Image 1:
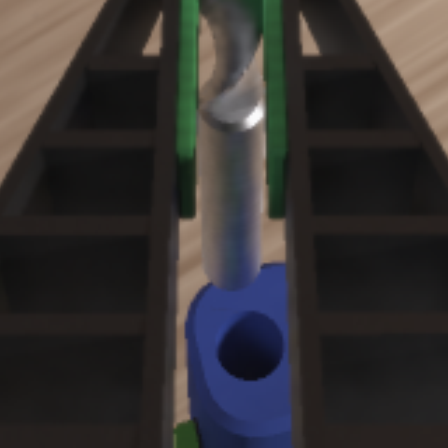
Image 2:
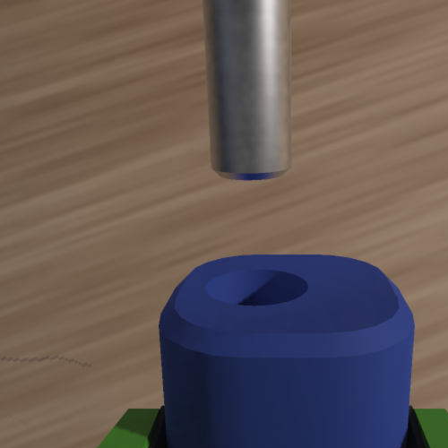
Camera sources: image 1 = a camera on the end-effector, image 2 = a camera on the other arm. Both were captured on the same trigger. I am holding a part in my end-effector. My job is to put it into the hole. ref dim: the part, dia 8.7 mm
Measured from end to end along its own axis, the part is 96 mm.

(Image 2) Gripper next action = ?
Move the part 7.5 mm nearer to the camera. Then push it straight in.
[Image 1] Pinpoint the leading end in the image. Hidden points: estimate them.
(231, 264)
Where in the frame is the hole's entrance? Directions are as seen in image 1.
(249, 345)
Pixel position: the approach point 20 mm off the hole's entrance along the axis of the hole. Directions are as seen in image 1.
(250, 276)
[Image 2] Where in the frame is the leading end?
(251, 174)
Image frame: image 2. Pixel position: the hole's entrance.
(257, 286)
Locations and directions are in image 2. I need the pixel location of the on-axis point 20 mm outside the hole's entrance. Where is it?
(253, 77)
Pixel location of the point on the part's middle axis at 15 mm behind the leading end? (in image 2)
(247, 26)
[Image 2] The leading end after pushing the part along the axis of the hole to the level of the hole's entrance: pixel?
(253, 263)
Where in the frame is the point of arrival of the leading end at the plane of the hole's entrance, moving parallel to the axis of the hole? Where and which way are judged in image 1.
(231, 298)
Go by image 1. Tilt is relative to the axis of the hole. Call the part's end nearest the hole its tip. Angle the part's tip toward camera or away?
toward
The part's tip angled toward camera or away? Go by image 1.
away
